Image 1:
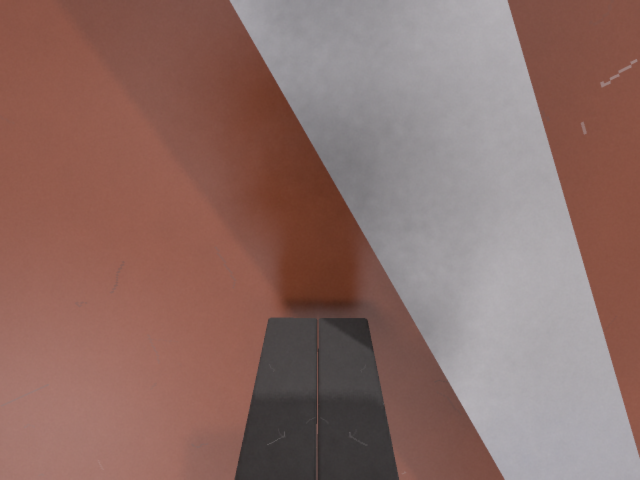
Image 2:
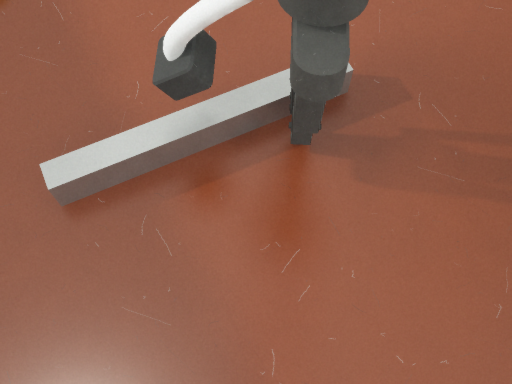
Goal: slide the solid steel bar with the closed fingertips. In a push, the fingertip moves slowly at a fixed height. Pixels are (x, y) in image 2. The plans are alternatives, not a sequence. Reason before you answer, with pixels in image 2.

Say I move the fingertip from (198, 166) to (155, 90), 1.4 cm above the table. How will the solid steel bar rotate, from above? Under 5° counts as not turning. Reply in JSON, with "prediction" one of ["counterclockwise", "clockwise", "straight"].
Center of mass: (205, 125)
Looking along the push, its line passes 2.1 cm left of the center of mass.
Pushing on the left turns it clockwise.
Answer: {"prediction": "clockwise"}

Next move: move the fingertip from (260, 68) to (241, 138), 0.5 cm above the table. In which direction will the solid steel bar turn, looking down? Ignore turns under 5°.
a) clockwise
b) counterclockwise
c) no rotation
Center of mass: (205, 125)
Looking along the push, its line passes 2.9 cm left of the center of mass.
Pushing on the left turns it clockwise.
Answer: a

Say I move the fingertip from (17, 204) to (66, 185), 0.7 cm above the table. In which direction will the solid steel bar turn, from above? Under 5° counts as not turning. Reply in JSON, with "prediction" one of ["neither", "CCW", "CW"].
Center of mass: (205, 125)
The line of the push goes through the center of mass.
That leaves almost no lever to turn it.
Answer: {"prediction": "neither"}
